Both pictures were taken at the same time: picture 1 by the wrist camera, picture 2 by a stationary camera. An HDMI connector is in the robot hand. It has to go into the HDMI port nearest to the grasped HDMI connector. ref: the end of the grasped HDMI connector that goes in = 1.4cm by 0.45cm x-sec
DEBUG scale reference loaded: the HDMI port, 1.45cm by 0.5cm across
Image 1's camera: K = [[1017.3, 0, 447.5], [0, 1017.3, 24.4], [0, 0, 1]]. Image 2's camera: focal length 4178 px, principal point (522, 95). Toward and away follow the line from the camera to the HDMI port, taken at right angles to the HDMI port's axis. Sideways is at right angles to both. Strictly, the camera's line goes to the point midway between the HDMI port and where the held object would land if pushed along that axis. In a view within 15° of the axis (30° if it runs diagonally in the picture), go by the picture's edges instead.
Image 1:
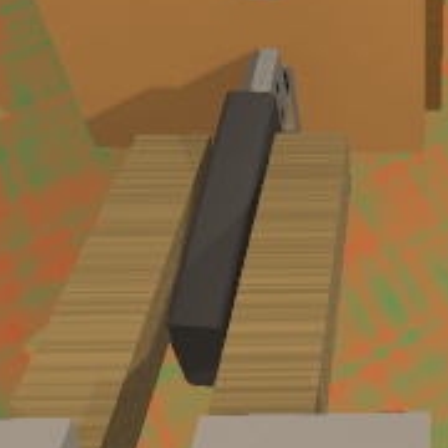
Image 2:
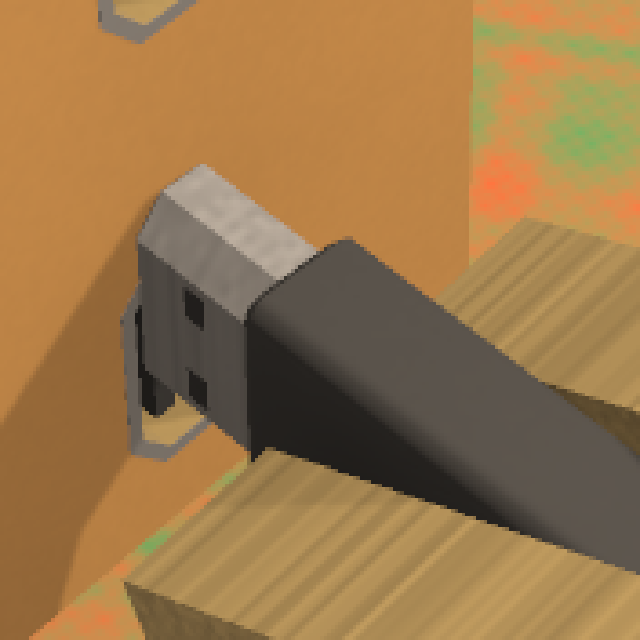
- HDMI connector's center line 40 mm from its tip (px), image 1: (211, 325)
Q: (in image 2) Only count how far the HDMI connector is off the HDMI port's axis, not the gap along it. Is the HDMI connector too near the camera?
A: Yes
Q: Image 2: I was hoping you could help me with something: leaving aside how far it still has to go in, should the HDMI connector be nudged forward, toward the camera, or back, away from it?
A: back
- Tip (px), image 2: (170, 278)
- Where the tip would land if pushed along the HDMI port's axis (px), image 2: (167, 276)
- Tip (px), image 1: (269, 77)
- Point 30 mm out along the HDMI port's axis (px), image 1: (245, 274)
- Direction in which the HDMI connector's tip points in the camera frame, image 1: [0.06, -0.73, 0.68]
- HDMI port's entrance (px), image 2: (172, 349)
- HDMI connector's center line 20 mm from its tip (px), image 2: (456, 502)
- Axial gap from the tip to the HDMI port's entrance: 0.3 mm
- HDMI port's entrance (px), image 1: (274, 100)
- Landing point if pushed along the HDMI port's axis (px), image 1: (270, 76)
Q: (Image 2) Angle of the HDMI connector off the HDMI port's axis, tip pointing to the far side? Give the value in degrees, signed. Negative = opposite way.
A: 1.3
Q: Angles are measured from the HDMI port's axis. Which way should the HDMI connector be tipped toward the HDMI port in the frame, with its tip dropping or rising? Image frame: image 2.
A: dropping
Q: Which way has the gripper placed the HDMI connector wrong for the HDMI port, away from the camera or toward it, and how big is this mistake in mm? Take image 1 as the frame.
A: Toward the camera, 5.6 mm.
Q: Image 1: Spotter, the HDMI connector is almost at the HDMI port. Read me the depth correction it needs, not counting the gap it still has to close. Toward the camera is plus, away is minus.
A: -5.6 mm
